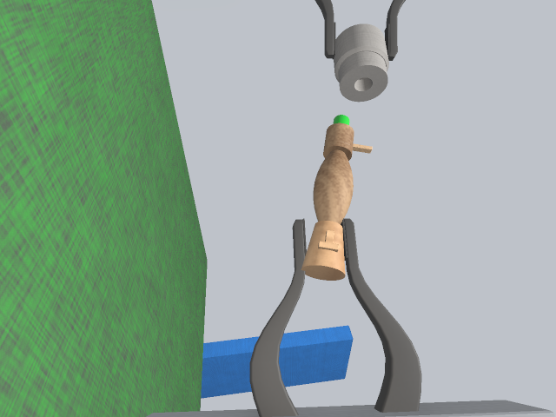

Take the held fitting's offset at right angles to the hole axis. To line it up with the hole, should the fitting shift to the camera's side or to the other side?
the camera's side
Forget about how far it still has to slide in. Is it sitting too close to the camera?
No
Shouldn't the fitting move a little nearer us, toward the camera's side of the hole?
Yes
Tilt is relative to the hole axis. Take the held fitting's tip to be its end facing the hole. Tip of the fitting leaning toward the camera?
No
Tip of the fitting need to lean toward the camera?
Yes
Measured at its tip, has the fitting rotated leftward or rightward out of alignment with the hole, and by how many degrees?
Rightward, 9°
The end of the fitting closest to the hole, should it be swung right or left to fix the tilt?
It should be swung left.
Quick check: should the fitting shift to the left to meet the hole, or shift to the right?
It should shift to the right.
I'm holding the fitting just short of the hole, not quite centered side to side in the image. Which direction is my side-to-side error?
Leftward.
